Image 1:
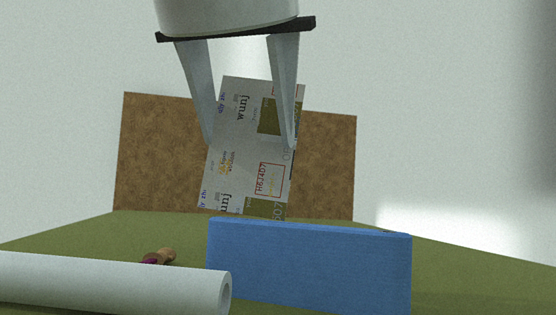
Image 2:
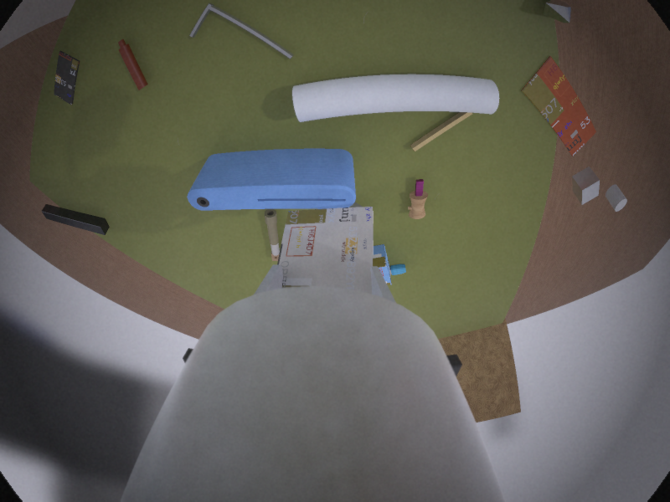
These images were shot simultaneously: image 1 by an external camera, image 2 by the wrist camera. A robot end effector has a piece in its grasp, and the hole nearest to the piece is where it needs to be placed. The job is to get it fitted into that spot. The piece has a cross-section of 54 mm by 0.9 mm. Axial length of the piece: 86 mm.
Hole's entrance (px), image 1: (264, 221)
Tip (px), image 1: (240, 213)
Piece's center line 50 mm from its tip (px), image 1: (254, 133)
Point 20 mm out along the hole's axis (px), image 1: (266, 186)
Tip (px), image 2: (329, 208)
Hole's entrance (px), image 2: (300, 199)
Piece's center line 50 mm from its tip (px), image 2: (320, 284)
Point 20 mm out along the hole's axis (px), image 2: (297, 224)
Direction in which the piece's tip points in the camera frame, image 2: [0.08, -0.88, 0.47]
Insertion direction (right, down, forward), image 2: [0.00, -0.83, 0.56]
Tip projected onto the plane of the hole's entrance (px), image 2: (329, 205)
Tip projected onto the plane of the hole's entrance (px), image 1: (239, 218)
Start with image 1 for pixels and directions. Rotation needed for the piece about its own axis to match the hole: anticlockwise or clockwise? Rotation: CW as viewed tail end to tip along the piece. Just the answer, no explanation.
Clockwise
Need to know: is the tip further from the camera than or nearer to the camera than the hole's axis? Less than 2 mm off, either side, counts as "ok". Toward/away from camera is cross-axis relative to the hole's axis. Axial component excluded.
Further
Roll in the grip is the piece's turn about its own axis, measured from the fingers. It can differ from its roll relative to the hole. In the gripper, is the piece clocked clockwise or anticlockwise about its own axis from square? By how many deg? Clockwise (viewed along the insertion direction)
Anticlockwise, 12°
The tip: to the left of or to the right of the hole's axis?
Left
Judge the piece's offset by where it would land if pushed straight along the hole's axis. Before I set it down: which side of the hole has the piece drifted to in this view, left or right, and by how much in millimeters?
Left, 14.6 millimeters
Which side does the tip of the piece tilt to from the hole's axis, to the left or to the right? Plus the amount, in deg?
Left, 6°
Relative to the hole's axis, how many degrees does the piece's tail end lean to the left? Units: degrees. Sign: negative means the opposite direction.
-6
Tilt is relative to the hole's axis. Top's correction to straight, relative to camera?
4° toward the camera.
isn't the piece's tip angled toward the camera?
yes
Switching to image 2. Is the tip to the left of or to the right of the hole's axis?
Right
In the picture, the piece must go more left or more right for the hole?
More left
